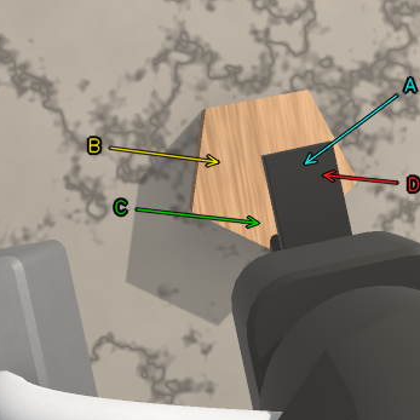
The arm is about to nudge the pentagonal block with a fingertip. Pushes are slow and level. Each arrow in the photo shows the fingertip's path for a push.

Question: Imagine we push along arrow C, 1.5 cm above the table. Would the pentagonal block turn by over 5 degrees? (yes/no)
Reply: yes

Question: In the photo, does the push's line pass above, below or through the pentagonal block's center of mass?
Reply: Below it

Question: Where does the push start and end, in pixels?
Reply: From (136, 209) to (257, 223)
